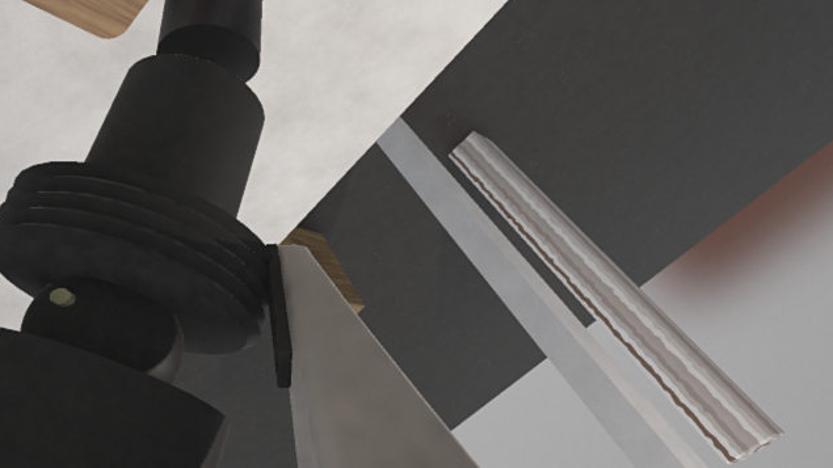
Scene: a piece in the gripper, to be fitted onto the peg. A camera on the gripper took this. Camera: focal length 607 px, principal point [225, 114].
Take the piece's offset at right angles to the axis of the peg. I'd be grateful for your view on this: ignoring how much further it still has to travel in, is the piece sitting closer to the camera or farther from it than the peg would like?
farther
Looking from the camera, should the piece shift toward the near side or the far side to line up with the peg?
Near side
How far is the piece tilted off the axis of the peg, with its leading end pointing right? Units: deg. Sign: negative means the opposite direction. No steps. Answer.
12
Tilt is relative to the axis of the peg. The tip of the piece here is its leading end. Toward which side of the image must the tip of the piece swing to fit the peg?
Left
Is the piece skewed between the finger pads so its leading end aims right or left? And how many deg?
17° right
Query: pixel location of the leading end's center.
[194, 102]
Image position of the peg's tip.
[208, 59]
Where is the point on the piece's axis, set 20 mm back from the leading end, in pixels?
[151, 215]
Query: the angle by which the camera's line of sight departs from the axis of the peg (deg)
51
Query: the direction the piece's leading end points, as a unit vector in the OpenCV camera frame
[0.27, -0.79, 0.56]
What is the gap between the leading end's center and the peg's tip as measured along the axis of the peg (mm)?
6
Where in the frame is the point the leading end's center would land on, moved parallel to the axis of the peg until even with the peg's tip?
[197, 70]
